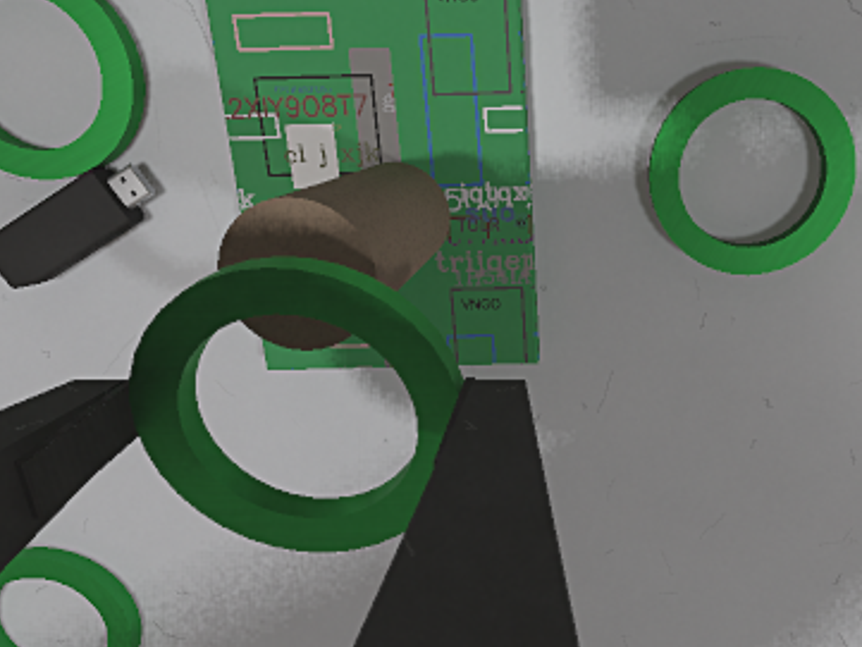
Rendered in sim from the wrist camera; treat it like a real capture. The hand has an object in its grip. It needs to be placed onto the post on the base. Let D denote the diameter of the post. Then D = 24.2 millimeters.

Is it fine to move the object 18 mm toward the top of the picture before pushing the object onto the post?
No. Tilt the object's back end 6° toward the top of the picture, pivoting on its leading end. Then make that move, and push it straight on.
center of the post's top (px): (297, 276)
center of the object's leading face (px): (311, 405)
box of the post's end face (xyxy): [217, 197, 376, 350]
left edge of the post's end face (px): (218, 276)
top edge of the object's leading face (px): (285, 255)
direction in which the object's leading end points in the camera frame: [0.00, -0.37, 0.93]
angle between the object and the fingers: 2°
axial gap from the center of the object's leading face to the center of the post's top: 7 mm
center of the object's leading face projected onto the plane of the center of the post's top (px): (329, 385)
